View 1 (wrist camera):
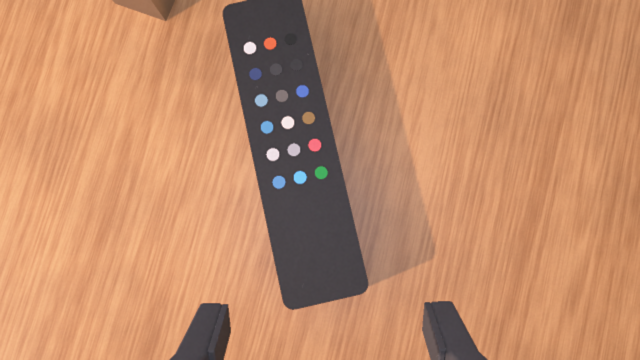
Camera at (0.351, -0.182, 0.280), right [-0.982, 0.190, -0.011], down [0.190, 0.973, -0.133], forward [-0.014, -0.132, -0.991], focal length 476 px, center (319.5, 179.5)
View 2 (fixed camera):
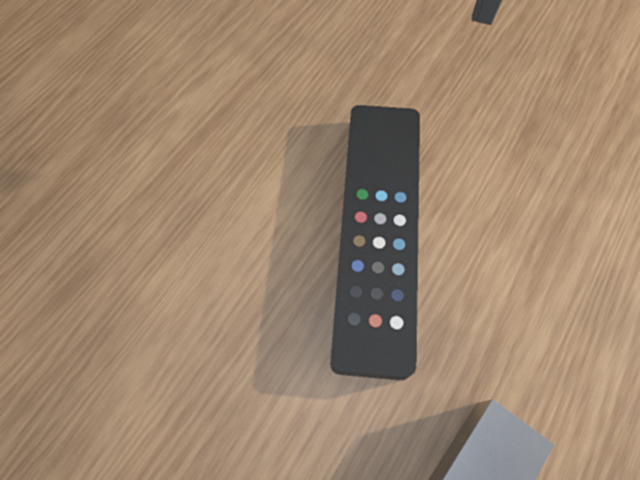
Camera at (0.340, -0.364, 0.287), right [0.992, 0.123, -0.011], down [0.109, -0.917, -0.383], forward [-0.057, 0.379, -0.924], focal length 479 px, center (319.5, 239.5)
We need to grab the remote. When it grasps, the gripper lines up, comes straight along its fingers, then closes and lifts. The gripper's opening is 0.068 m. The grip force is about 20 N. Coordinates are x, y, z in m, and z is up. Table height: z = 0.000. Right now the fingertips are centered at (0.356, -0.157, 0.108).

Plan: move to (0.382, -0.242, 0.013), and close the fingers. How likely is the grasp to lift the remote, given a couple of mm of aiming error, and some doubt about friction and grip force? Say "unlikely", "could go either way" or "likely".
unlikely

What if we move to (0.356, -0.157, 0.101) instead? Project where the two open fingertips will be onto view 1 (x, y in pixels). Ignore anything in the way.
(233, 314) and (419, 313)

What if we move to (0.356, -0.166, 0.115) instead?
(220, 291) and (421, 289)

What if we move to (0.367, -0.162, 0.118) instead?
(188, 311) and (392, 309)

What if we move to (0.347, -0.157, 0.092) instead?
(260, 306) and (437, 305)

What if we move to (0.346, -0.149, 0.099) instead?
(266, 329) and (450, 328)

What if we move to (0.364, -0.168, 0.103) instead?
(204, 287) and (390, 286)

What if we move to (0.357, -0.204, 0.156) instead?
(159, 166) and (415, 163)
